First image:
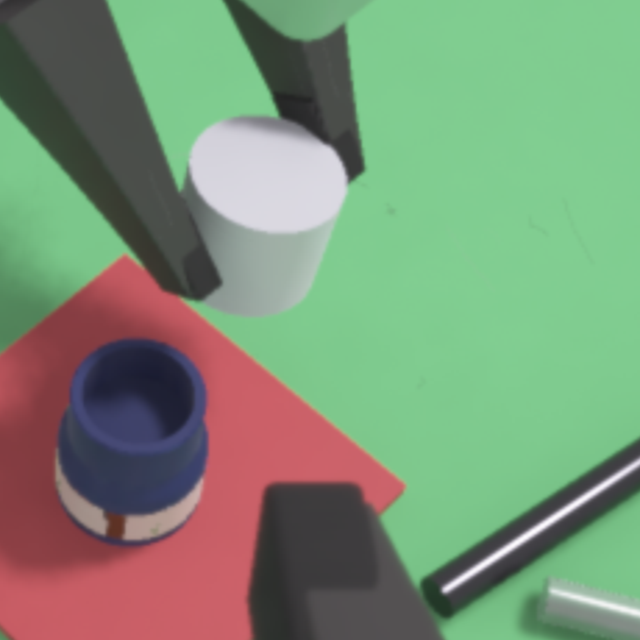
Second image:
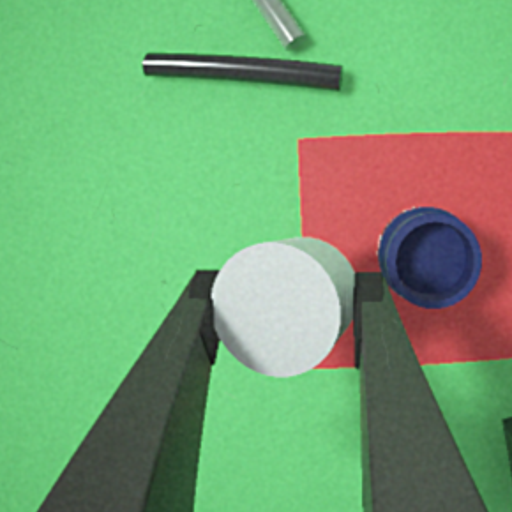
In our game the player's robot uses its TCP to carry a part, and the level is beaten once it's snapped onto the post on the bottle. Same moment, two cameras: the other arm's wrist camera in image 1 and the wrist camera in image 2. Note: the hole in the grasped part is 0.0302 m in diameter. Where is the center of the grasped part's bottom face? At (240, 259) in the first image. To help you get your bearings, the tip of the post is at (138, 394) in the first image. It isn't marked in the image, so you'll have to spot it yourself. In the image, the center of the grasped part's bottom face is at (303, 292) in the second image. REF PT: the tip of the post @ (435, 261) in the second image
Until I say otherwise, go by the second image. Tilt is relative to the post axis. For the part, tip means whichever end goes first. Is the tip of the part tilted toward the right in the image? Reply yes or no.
yes
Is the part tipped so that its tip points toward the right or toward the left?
Its tip points toward the right.
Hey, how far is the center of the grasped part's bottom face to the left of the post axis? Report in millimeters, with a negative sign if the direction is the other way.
+39.2
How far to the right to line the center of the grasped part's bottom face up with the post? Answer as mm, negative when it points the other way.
+39.2
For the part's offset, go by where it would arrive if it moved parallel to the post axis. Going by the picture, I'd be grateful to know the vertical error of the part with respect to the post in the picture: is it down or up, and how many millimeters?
Down, 9.0 mm
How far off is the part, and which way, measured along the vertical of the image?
9.0 mm toward the bottom
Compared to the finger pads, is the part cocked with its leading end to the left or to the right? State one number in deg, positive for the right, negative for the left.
+12
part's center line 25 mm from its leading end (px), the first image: (265, 181)
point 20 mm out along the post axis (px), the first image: (144, 343)
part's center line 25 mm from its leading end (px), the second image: (276, 309)
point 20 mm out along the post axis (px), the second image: (446, 269)
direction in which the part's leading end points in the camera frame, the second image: [0.17, -0.07, 0.98]
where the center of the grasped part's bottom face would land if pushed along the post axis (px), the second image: (305, 290)
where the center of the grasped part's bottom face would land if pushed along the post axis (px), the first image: (239, 268)
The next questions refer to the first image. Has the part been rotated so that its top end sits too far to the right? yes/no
yes
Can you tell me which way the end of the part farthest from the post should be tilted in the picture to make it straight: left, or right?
Left
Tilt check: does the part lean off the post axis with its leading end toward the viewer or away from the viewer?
toward
